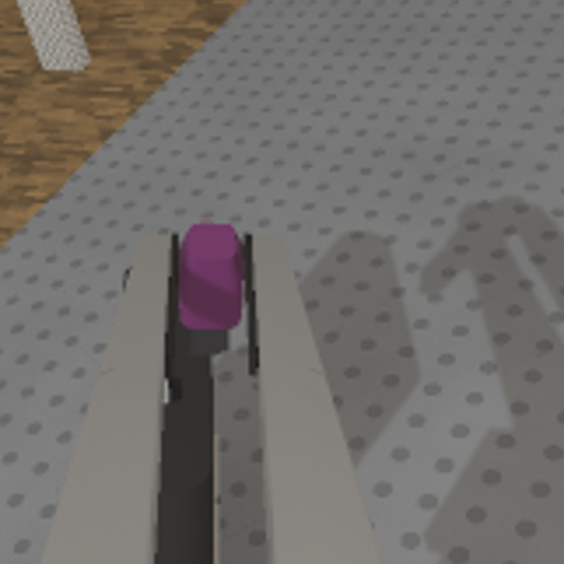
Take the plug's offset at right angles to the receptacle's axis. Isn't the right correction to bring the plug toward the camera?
Yes
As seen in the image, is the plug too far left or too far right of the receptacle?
Too far right
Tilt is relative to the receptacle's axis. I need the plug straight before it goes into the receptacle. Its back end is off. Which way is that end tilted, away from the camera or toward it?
Toward the camera.
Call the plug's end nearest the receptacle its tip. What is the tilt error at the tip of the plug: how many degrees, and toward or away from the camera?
18° away from the camera
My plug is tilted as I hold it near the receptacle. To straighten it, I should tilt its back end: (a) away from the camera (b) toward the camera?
a
